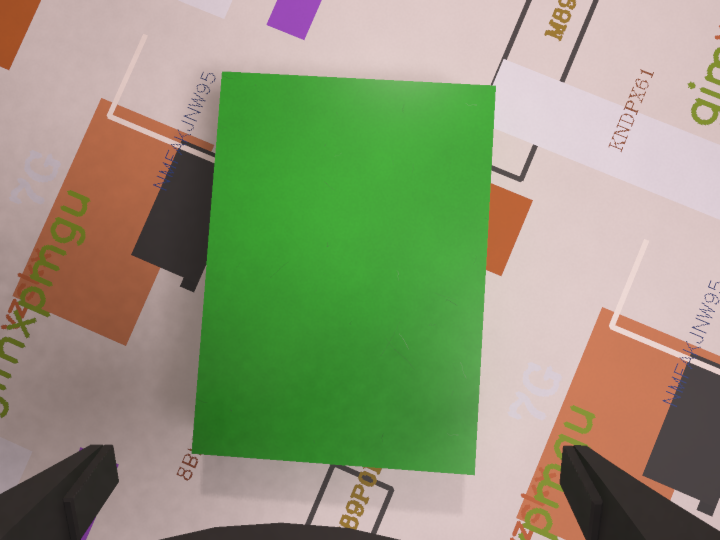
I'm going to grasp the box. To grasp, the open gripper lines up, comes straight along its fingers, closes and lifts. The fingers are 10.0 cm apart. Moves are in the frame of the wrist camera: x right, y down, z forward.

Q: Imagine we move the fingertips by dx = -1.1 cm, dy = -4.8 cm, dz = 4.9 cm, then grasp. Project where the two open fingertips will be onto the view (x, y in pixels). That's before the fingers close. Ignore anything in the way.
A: [147, 256] and [470, 253]

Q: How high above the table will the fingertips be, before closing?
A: 1.9 cm

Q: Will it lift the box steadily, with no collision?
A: No
